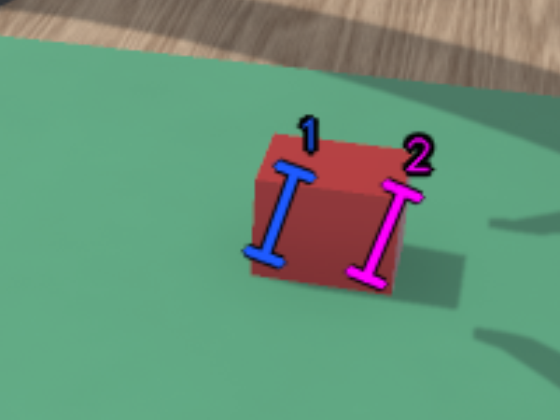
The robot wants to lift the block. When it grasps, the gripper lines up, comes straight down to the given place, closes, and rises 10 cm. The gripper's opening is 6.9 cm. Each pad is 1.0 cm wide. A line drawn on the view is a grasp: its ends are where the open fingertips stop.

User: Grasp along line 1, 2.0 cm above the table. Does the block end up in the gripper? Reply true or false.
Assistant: true
